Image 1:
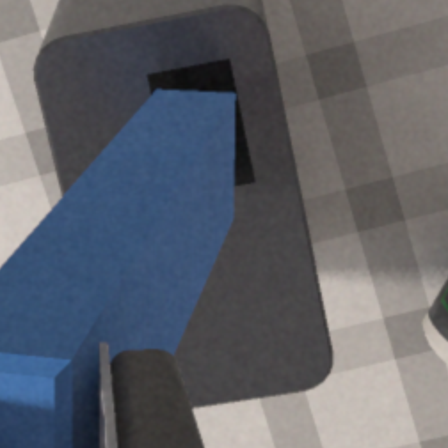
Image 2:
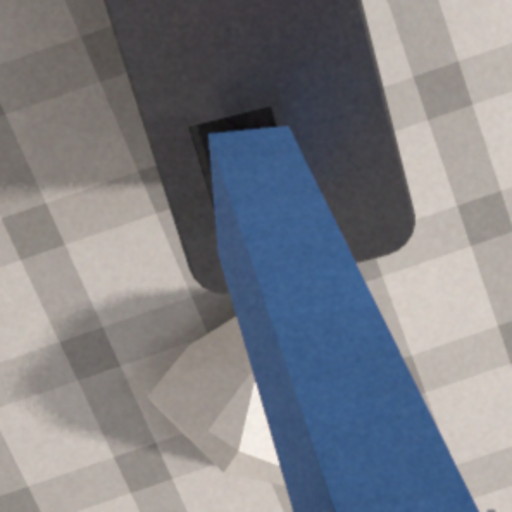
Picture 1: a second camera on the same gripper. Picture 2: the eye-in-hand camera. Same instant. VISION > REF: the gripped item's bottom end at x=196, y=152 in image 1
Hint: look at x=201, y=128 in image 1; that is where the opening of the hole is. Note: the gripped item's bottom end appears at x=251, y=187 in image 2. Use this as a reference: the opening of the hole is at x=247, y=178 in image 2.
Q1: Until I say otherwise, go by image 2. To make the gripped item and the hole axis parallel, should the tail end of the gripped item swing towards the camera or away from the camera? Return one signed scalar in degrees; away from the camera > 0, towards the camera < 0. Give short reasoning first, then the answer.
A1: Tip at x=251, y=187
50 mm back along its center line: x=310, y=342
If it were straight, that would be at x=242, y=321
The difference has a component of 20.5 px away from the camera
At about 7.5 px/mm, that's 20.5 / 7.5 = 2.7 mm
Its tail end leans asin(2.7 / 50) = 3° that way, so its tip points towards the camera
Final answer: -3
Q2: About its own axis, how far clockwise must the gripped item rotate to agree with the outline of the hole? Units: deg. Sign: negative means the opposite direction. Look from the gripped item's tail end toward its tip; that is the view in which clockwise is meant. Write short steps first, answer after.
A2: Across its tip, its midline runs from x=220, y=191 to x=282, y=184
Matched to the hole, that would run from x=221, y=196 to x=281, y=178
So it's rolled about 12° clockwise
Final answer: -12
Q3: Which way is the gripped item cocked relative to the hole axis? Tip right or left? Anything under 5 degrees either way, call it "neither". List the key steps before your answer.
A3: Tip at x=251, y=187
50 mm back along its center line: x=310, y=342
If it were straight, that would be at x=242, y=321
The difference has a component of 69.8 px right
At about 8.26 px/mm, that's 69.8 / 8.26 = 8.5 mm
Its tail end leans asin(8.5 / 50) = 10° that way, so its tip points left
Final answer: Left
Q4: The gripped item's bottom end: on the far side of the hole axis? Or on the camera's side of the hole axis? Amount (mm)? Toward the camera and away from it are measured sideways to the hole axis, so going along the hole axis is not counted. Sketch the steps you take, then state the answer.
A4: Image 2: tip at x=251, y=187, hole at x=247, y=178
Image 1: tip at x=196, y=152, hole at x=201, y=128
Let g be the gap along the axis, d the offset away from image 2's camera, and s the offset to the right in image 2
s ≈ 0.7 mm
In image 2 it looks 1.4 mm out along the axis: 0.32 g + 0.95 d = 1.4
In image 1 it looks 3.7 mm out along the axis: 0.31 g - 0.94 d - 0.16 s = 3.7
Solving: g = 8.3 mm, d = -1.3 mm
Final answer: 1.3 mm to the camera's side
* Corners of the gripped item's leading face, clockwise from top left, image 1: x=165, y=95, x=228, y=99, x=226, y=209, x=164, y=204
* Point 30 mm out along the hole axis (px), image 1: x=203, y=196
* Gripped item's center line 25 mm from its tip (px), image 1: x=168, y=197
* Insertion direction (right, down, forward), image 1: [0.11, -0.24, 0.97]
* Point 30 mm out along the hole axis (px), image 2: x=242, y=245
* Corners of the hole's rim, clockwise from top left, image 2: x=188, y=126, x=271, y=105, x=305, y=227, x=225, y=247
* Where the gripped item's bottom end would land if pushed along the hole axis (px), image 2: x=252, y=170
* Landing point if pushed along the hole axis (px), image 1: x=195, y=135
